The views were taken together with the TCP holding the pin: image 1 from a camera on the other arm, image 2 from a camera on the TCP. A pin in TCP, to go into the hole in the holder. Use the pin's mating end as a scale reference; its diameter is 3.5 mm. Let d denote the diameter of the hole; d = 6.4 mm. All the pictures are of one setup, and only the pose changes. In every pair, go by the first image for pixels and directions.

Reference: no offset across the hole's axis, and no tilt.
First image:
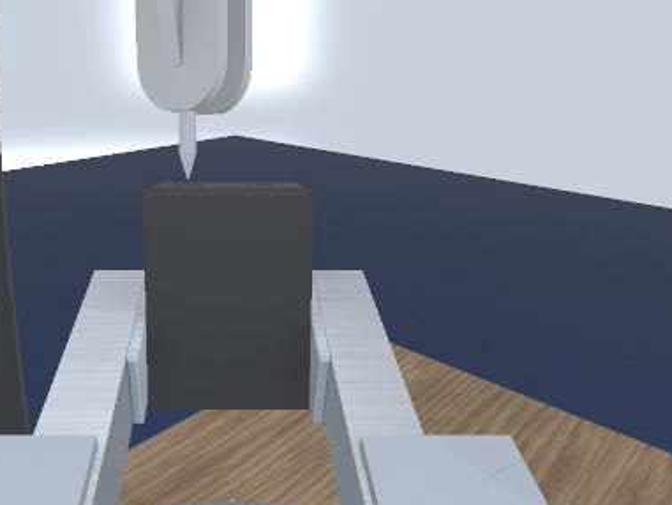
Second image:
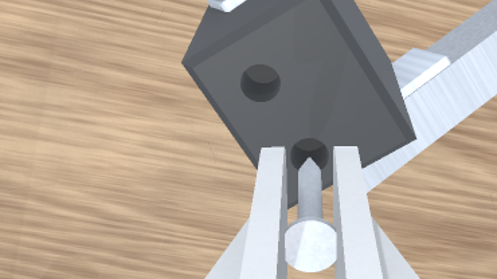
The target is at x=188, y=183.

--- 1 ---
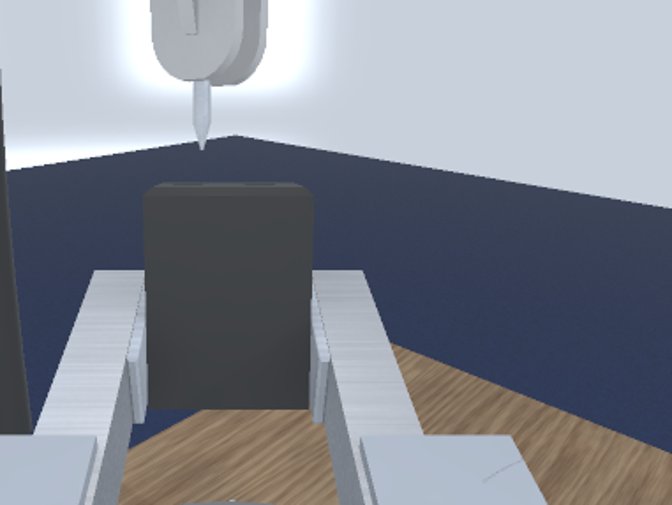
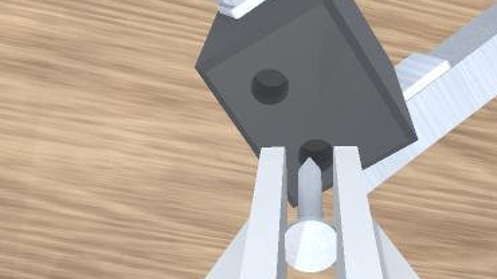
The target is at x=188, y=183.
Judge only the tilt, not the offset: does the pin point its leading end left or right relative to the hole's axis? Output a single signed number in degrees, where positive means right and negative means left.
0
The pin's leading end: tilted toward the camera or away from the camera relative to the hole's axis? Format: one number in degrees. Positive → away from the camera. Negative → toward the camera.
0
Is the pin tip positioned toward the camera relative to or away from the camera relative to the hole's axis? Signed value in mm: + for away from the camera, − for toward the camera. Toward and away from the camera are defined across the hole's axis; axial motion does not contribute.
-0.6
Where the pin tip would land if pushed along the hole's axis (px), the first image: x=202, y=184
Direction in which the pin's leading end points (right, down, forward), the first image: [0.00, 0.98, 0.17]

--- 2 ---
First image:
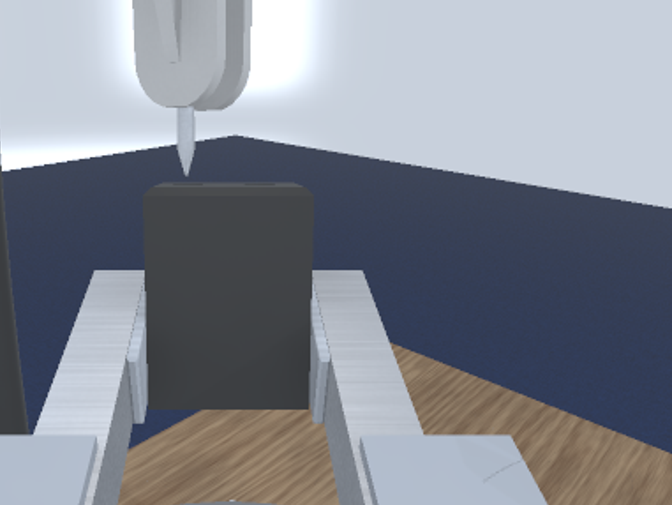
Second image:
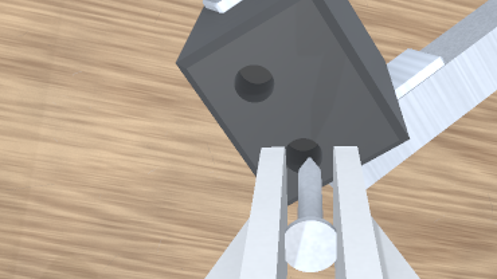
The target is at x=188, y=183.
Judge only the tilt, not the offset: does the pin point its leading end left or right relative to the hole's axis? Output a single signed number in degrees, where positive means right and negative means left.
0
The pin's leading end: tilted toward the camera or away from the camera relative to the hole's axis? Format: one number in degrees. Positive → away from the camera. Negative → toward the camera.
0
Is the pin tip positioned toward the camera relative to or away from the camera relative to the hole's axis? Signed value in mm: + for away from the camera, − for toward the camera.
-1.0
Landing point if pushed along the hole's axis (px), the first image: x=186, y=184
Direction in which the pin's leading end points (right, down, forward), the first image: [0.00, 0.99, 0.17]

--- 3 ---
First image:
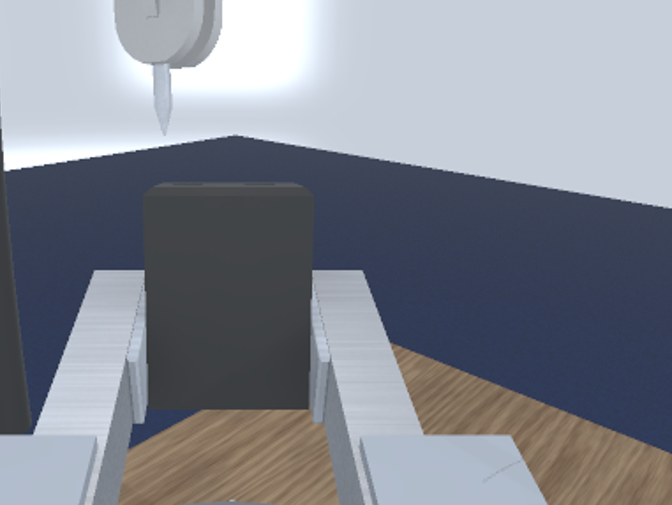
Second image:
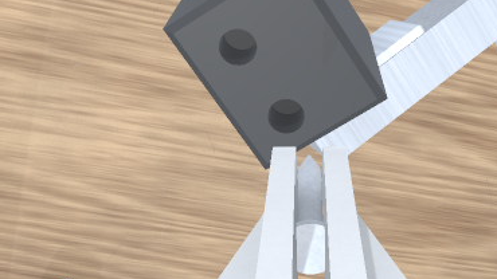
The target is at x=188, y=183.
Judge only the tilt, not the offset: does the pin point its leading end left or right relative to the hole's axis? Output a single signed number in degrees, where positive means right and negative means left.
2
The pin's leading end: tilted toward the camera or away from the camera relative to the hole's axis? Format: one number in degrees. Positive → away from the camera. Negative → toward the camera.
-1
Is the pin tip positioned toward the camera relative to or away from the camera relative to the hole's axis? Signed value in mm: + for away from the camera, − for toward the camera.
-1.3
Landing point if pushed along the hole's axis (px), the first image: x=165, y=184
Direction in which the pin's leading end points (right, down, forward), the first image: [0.03, 0.99, 0.16]

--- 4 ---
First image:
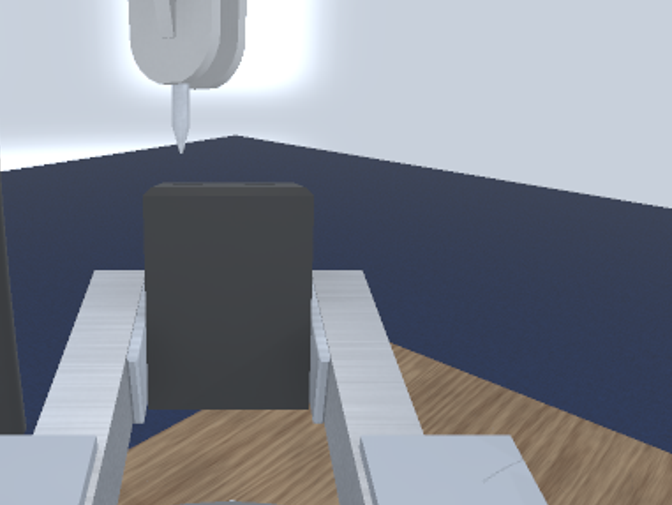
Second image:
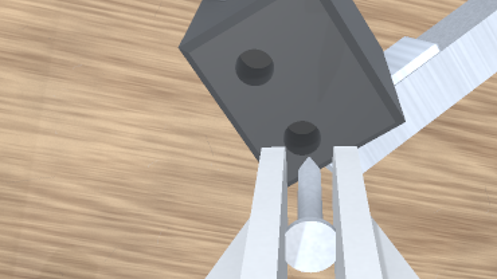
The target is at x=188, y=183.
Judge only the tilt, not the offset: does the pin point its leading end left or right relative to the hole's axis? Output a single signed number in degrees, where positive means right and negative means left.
0
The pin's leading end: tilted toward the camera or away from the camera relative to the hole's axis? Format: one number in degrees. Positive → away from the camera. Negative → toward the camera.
0
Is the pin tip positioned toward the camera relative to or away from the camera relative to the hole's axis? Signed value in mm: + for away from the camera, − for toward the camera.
-0.4
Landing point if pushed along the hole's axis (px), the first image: x=181, y=184
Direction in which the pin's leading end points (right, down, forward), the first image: [0.00, 0.99, 0.17]

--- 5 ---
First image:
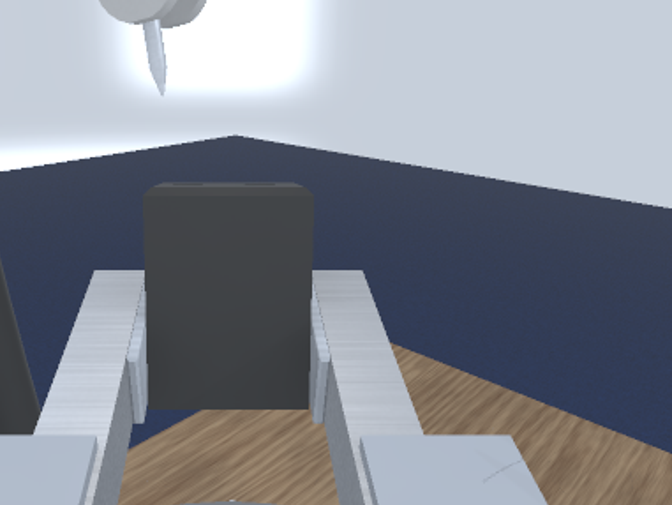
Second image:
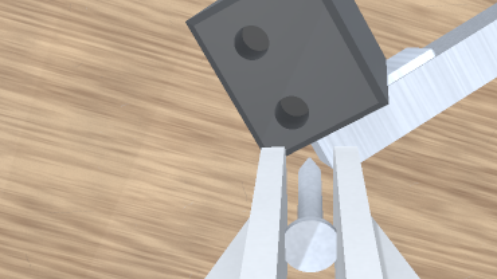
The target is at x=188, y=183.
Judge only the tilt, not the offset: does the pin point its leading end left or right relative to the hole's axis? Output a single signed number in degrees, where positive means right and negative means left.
8
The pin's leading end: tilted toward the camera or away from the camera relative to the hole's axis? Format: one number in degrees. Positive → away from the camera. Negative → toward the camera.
1
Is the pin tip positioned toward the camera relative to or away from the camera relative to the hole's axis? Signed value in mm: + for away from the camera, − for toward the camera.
-2.3
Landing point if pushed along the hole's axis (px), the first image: x=164, y=184
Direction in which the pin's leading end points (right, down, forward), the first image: [0.14, 0.97, 0.19]
